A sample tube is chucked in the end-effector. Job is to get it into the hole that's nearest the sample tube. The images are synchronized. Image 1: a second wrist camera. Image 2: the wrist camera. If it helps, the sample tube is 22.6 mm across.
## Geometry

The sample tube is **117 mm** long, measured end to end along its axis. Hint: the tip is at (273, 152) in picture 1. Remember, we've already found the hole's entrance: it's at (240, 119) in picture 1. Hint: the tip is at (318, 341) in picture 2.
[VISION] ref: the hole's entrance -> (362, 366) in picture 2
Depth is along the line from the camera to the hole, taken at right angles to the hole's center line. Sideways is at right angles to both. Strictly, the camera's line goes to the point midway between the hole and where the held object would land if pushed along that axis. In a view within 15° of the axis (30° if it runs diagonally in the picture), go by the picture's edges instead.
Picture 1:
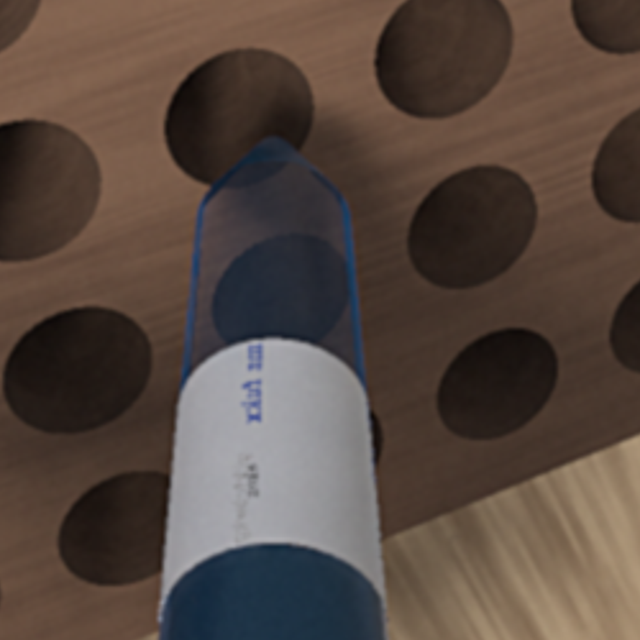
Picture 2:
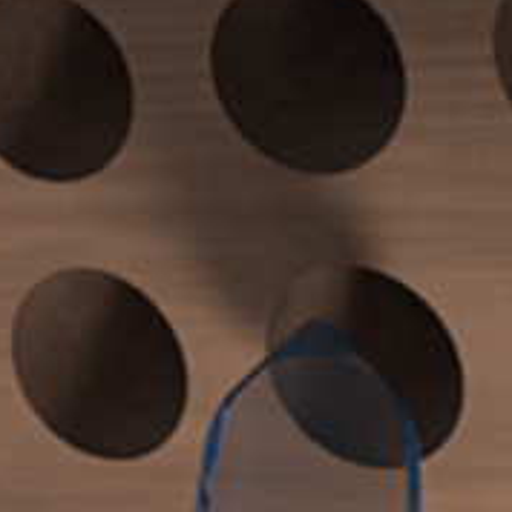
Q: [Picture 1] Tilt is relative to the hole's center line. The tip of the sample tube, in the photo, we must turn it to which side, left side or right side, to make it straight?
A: left
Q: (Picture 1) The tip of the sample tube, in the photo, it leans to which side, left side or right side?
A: right
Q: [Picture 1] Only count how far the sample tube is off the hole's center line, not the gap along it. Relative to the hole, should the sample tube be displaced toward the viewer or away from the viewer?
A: Toward the viewer
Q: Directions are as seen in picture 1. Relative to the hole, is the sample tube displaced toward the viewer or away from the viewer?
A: Away from the viewer
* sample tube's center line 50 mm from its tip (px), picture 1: (273, 367)
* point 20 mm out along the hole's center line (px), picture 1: (278, 181)
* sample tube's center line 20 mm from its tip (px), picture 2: (311, 460)
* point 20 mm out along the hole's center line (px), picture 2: (305, 488)
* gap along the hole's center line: 4 mm
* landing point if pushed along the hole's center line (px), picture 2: (328, 322)
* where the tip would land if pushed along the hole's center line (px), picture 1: (266, 141)
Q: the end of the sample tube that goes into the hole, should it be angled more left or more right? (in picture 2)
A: right
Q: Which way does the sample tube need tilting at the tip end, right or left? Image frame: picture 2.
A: Right
